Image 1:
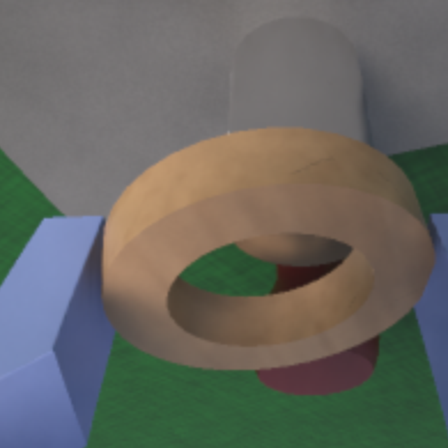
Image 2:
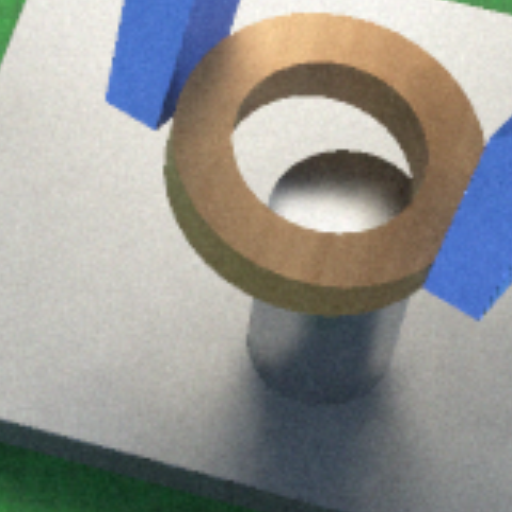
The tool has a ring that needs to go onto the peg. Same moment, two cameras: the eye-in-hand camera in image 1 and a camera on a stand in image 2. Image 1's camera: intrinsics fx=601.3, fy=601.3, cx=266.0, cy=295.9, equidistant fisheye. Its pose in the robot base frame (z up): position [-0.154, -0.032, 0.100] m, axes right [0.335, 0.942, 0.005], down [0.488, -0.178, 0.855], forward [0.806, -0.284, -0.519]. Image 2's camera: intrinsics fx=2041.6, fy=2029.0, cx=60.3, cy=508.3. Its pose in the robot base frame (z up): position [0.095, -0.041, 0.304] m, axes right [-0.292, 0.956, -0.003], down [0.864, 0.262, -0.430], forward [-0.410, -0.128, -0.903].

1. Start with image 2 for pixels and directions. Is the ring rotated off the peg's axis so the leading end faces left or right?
Left

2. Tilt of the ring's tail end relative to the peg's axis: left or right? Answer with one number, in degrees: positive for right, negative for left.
6

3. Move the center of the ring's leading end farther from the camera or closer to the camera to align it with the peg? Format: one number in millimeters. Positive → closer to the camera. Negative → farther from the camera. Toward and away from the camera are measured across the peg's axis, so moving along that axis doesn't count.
3

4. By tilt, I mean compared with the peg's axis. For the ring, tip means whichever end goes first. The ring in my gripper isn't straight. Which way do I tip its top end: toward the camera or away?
Away from the camera.

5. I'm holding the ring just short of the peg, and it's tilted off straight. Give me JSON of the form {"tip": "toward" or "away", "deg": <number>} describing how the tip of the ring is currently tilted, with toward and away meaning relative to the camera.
{"tip": "away", "deg": 3}
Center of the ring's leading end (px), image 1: [263, 244]
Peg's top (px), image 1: [304, 221]
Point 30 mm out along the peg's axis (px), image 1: [313, 406]
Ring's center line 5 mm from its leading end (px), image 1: [267, 272]
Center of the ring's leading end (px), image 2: [317, 178]
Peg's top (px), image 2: [347, 216]
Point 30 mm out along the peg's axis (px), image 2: [374, 96]
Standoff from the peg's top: 5 mm
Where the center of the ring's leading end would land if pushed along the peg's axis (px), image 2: [313, 195]
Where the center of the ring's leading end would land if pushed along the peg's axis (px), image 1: [263, 220]
